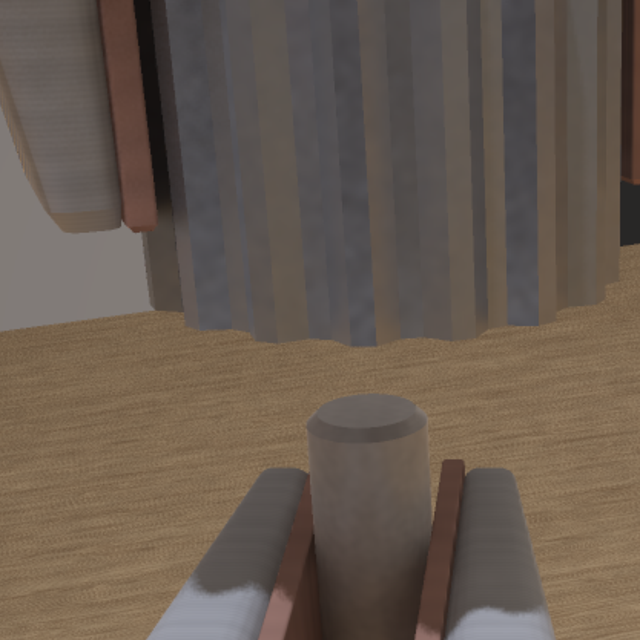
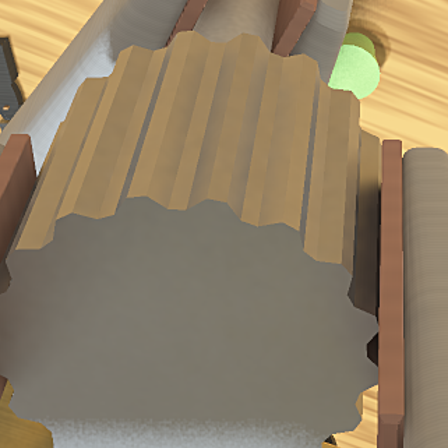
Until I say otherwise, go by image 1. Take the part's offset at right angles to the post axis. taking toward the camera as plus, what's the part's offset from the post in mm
+2.2 mm

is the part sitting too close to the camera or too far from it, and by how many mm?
too close to the camera, 2.2 mm

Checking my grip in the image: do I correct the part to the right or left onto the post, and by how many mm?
Left, 1.8 mm

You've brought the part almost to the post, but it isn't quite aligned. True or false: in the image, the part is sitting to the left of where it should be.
False

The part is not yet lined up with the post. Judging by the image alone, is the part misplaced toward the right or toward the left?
Toward the right
